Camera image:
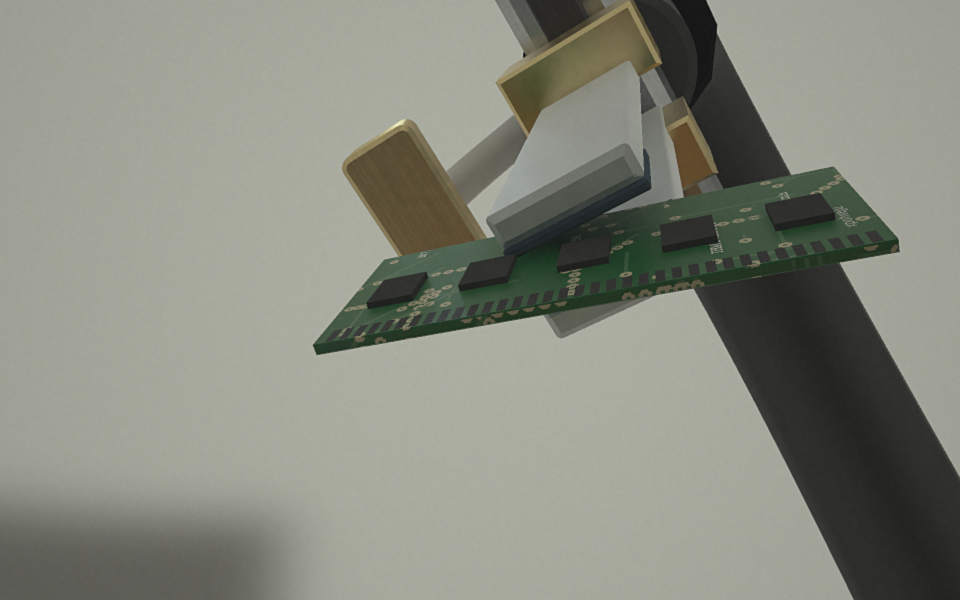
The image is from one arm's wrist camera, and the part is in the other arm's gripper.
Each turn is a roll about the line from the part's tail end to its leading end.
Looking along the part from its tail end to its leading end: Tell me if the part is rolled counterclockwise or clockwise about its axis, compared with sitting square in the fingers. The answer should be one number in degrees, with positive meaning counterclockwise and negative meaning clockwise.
16
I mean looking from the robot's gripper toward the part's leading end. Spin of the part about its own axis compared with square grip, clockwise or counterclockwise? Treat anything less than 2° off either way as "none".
counterclockwise
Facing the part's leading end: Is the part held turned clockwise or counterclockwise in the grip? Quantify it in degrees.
clockwise, 16°
